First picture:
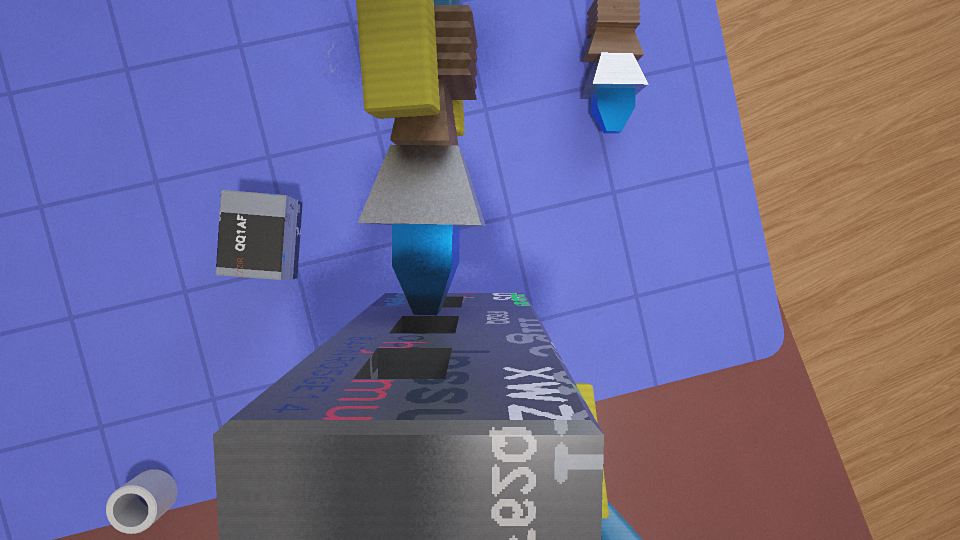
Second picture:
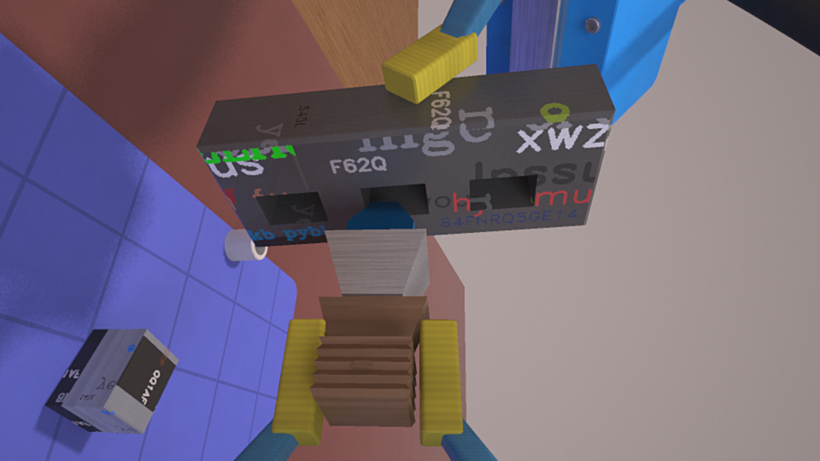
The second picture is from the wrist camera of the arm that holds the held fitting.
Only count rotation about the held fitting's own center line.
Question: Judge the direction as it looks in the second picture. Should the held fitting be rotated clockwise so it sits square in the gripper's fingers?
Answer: Yes
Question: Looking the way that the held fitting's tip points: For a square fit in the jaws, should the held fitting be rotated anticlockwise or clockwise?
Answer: Clockwise
